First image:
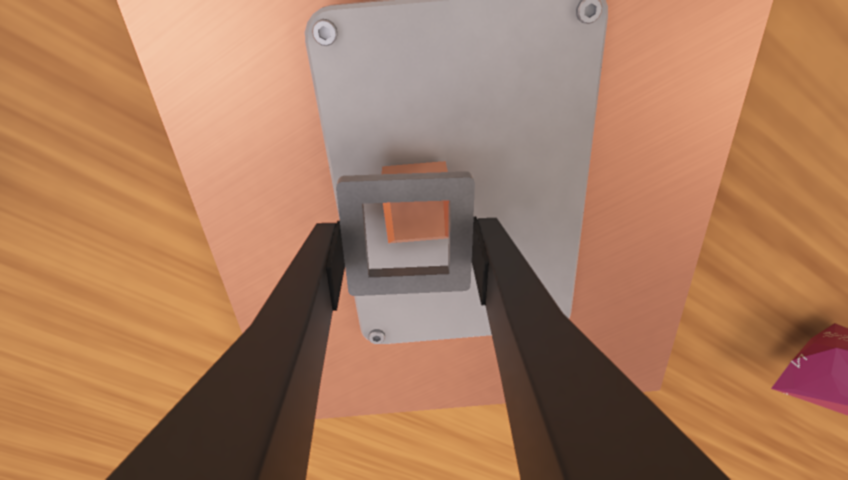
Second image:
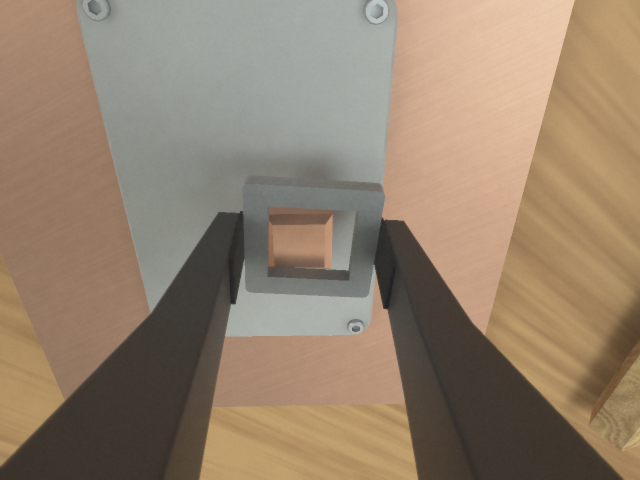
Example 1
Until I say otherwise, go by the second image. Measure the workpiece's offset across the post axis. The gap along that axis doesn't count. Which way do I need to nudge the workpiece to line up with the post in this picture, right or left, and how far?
Left, 3 mm
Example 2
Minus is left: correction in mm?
-3 mm
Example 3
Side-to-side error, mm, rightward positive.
3 mm
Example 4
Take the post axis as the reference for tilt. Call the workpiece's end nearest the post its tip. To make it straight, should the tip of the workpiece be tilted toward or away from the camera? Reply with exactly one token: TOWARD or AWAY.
AWAY
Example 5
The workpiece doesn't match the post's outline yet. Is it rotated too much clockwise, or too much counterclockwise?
It's rotated too much clockwise.
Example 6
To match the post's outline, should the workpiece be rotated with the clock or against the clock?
against
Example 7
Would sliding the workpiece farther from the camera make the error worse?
No
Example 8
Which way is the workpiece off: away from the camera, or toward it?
toward
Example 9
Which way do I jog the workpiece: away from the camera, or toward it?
away
